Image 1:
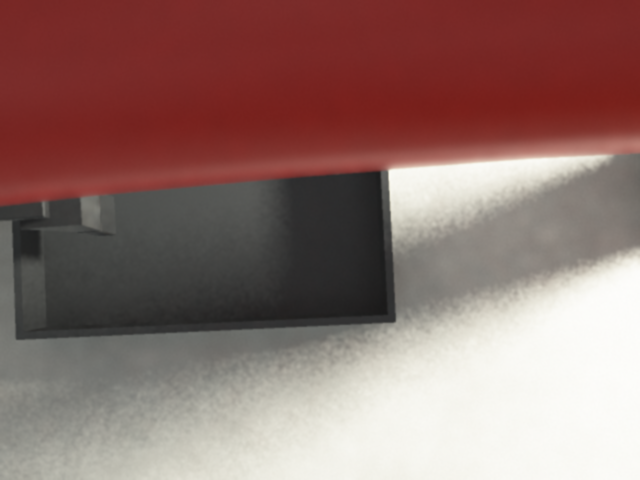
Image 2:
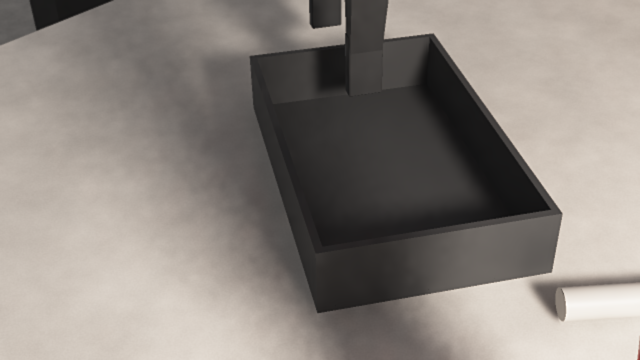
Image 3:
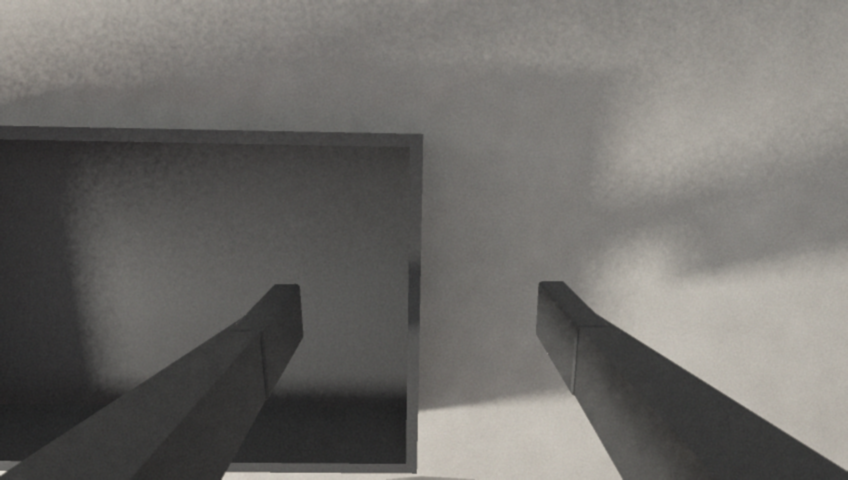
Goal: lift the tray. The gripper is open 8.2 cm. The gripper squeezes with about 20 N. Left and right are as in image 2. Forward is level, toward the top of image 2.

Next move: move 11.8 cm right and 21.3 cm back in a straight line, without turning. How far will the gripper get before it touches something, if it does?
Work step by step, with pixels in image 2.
Path of the gripper's tip: (343, 55) to (620, 282)
Height above the table: 3.0 cm to 3.0 cm
After 4.3 cm, a finger hits the tray at (346, 44).
Answer: About 4.3 cm
